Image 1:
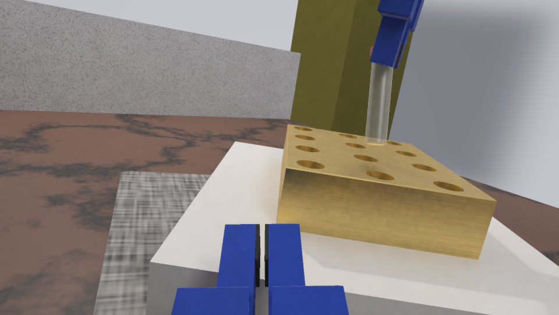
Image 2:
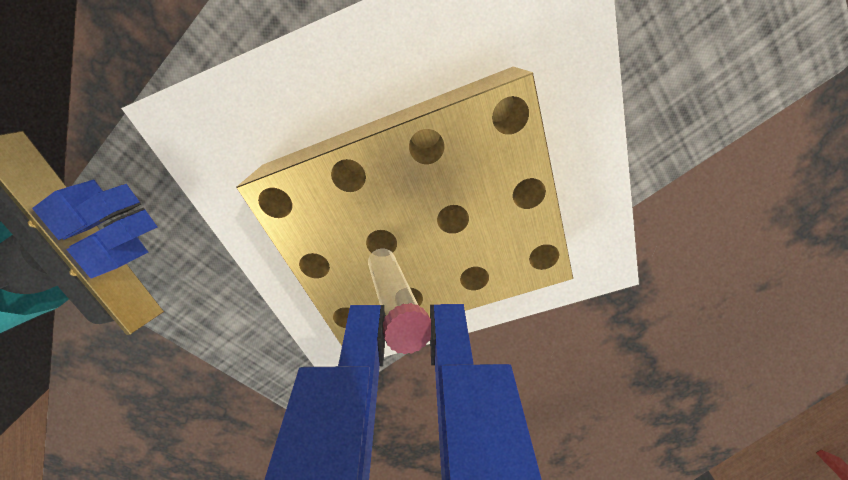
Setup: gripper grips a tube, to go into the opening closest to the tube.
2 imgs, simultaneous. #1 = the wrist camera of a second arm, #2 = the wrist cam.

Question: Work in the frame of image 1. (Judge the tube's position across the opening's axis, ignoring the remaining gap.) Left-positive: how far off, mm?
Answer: -4.1 mm
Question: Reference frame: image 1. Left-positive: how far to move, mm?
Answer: 4.1 mm
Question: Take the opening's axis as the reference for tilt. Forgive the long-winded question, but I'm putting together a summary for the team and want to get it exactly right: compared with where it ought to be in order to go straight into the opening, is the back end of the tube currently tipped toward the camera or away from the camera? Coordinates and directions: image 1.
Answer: Away
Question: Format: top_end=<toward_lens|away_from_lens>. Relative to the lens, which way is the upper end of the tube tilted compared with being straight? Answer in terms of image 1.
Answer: top_end=away_from_lens
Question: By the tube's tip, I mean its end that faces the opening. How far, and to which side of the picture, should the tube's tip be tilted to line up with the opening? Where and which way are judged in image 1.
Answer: 7° to the left
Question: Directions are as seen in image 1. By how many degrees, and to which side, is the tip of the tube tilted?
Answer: 7° to the right
